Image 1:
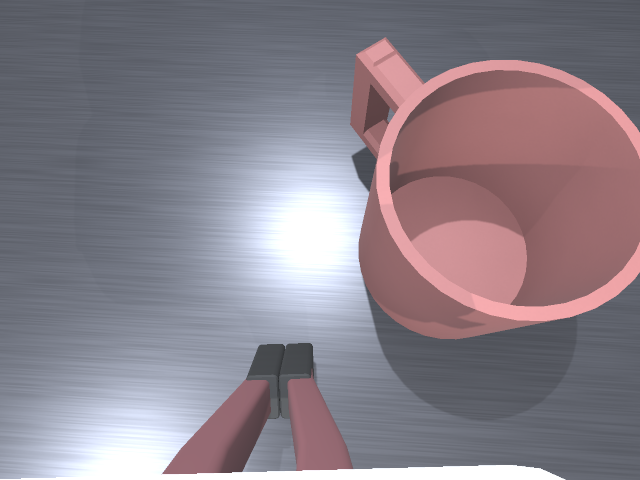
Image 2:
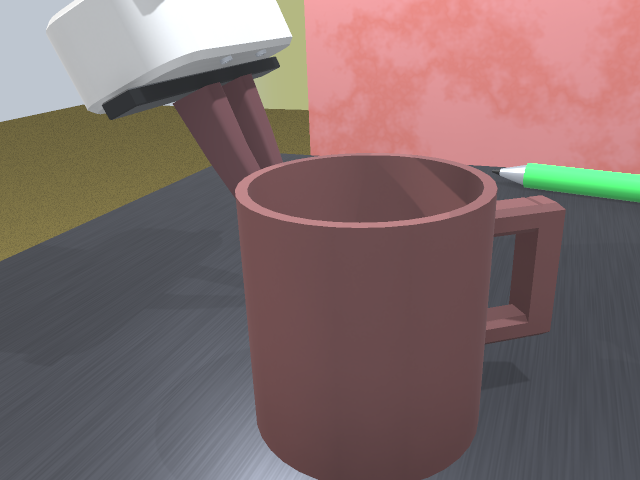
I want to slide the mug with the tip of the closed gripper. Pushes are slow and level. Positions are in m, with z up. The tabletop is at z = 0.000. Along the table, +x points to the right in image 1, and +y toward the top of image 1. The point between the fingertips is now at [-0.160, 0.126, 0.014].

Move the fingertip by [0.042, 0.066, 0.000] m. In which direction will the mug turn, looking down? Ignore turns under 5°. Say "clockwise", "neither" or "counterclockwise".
clockwise
